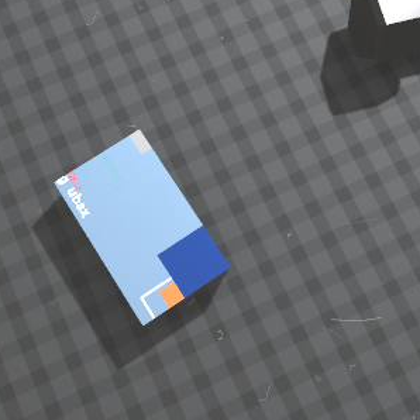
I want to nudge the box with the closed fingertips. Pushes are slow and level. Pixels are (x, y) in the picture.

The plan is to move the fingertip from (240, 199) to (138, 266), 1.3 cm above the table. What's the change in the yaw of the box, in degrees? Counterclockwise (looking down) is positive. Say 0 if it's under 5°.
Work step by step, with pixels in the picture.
In the picture, it goes mostly left.
The center of mass is at (143, 226).
The push's line passes below the center of mass.
Pushing left, below the center of mass, turns it clockwise.
Answer: -42
